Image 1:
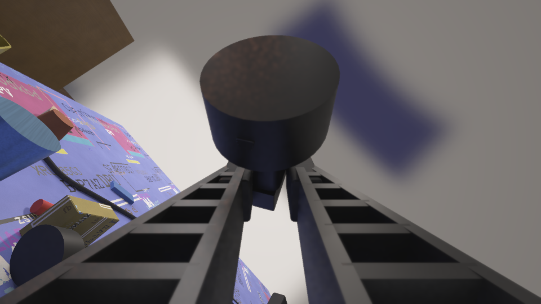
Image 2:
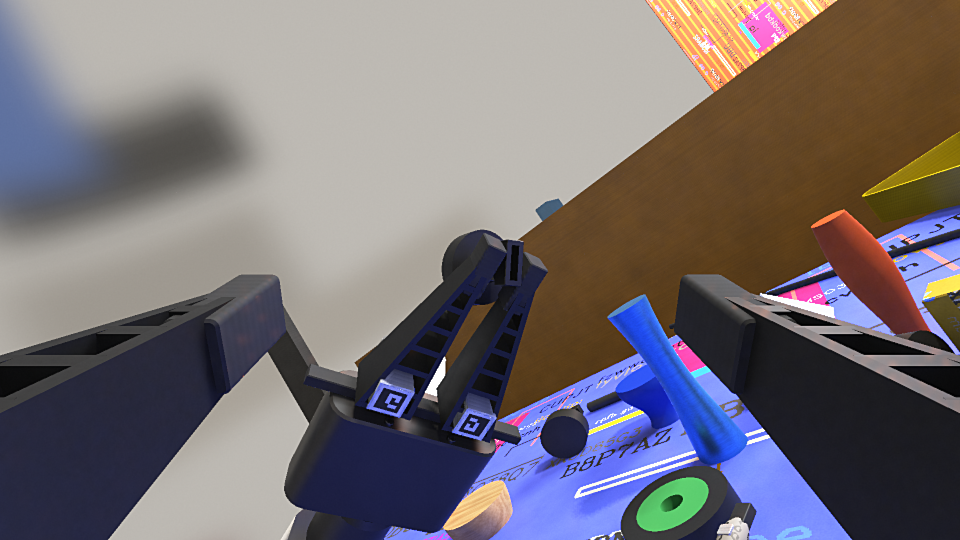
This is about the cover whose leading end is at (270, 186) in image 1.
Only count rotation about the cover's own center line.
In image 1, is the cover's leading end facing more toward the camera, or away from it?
away
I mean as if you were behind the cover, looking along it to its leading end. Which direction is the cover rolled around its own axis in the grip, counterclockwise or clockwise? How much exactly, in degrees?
clockwise, 17 deg
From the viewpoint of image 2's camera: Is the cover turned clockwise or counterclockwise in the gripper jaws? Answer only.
counterclockwise
